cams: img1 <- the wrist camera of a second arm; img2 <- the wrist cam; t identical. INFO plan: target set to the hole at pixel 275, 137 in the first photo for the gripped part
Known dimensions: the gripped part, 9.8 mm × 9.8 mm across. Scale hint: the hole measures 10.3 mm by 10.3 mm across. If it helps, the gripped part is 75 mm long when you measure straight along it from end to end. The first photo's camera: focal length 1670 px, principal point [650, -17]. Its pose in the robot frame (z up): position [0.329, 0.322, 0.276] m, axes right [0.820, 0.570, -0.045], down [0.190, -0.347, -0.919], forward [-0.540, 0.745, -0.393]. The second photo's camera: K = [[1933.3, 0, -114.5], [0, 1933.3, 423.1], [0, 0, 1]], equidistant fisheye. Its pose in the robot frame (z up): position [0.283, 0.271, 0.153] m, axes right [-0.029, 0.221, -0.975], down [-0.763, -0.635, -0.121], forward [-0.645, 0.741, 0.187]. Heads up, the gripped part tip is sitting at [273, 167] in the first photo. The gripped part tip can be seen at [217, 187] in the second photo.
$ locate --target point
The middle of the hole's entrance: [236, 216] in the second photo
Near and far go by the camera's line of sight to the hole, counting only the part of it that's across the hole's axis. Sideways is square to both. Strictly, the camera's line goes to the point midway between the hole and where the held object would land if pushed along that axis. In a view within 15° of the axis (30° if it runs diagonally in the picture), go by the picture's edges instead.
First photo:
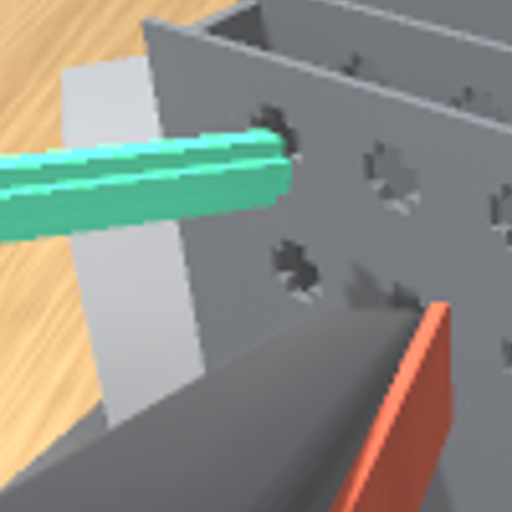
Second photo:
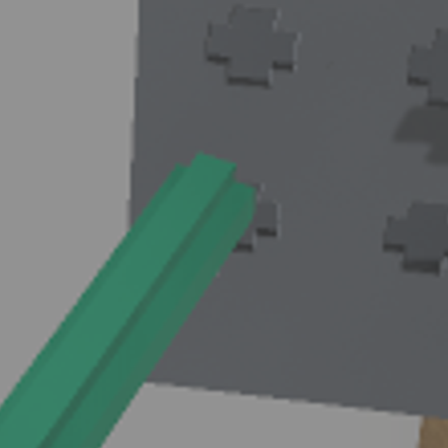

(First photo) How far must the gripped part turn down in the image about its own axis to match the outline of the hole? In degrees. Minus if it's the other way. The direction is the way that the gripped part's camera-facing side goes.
0
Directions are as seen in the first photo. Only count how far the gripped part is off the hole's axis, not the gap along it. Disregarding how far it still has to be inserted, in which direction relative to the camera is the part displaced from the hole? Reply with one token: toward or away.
toward
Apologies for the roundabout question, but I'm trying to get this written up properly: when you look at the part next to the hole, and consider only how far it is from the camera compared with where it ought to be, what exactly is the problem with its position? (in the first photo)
It's too close to the camera
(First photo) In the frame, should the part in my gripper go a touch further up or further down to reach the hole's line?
up
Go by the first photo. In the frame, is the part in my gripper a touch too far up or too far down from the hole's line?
down
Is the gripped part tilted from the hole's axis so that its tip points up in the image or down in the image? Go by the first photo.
Down
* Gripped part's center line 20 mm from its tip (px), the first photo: [152, 181]
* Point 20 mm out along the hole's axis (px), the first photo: [172, 195]
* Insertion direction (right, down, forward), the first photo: [0.57, -0.35, 0.74]
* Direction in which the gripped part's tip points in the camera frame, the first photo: [0.65, -0.02, 0.76]
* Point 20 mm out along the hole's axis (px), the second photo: [223, 312]
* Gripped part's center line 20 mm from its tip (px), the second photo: [145, 291]
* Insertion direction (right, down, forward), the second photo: [0.22, -0.63, 0.74]
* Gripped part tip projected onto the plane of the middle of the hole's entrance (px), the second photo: [224, 145]
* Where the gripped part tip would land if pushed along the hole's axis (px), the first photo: [320, 139]
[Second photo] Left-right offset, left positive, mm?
3 mm
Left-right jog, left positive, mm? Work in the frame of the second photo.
-3 mm
